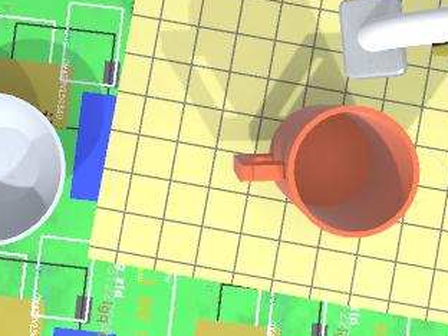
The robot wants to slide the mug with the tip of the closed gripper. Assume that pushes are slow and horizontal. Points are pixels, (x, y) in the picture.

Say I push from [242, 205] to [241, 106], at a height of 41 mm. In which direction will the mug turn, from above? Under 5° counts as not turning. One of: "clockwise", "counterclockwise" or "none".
clockwise
